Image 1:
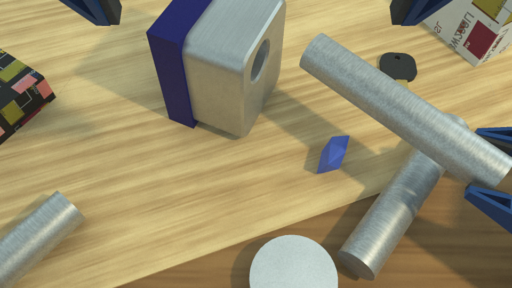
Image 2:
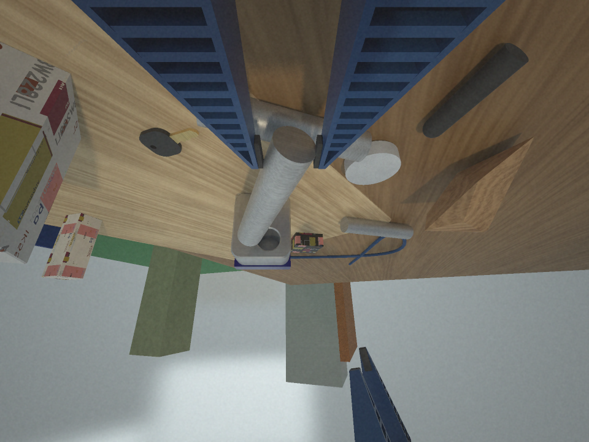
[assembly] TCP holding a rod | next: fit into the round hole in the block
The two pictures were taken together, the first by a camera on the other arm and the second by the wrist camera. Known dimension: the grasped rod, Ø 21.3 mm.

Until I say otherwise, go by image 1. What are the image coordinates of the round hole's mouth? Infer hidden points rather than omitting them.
(260, 61)
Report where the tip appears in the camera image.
(312, 50)
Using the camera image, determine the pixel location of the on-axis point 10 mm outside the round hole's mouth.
(277, 67)
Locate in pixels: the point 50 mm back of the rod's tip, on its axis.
(391, 104)
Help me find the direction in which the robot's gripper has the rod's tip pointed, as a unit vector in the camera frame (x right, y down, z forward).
[-0.75, -0.60, 0.28]
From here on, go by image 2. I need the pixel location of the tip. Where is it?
(249, 234)
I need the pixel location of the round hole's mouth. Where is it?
(268, 238)
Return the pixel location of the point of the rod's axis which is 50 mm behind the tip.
(263, 206)
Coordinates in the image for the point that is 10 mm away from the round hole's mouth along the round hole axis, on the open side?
(268, 235)
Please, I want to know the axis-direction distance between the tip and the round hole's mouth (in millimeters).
22.8 mm
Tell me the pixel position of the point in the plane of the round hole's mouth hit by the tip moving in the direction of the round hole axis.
(252, 242)
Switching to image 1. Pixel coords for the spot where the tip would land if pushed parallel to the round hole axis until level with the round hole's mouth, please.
(272, 37)
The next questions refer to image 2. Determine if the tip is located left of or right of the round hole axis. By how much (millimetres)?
Left, 16.0 mm
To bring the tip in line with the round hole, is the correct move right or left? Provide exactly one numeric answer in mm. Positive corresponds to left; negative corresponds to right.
-16.0
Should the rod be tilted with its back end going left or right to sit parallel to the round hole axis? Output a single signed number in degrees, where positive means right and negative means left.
-17
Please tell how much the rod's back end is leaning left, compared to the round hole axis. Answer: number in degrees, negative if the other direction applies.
-17
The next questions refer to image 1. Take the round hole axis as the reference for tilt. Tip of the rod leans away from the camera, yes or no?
Yes
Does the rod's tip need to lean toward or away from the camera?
It needs to lean toward the camera.
